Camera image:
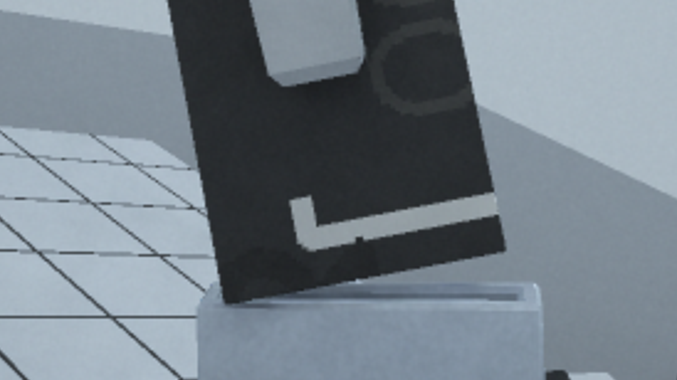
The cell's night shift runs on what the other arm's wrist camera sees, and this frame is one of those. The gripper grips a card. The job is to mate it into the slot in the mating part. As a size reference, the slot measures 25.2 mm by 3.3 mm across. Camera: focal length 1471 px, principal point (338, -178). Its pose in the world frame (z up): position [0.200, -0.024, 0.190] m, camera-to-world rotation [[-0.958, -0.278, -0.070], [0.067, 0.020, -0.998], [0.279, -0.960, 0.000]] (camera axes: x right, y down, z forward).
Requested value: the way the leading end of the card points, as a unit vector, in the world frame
[-0.45, 0.16, -0.88]
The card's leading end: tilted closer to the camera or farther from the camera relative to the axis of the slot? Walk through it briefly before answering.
If it were straight, the card would be seen about 75° from end-on
It's seen about 80° from end-on
Its rear end leans 80 - 75 = 5° farther from the camera, so its leading end points closer to the camera
Answer: Closer
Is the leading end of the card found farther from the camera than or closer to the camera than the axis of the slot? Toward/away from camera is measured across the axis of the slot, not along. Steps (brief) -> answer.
Leading end at (365, 276), slot at (370, 292)
Gap along the axis ≈ 2.3 mm
Pushed straight in, it lands at (366, 304)
Its miss has a component of 12.3 px closer to the camera
Scale that way ≈ 3.41 px/mm
Offset = 12.3 / 3.41 = 3.6 mm
Answer: Closer
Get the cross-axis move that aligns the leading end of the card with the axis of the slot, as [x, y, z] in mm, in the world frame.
[-0.7, -3.6, 0.0]
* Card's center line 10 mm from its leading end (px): (341, 157)
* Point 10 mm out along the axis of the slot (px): (367, 175)
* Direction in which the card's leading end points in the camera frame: [0.20, 0.97, -0.12]
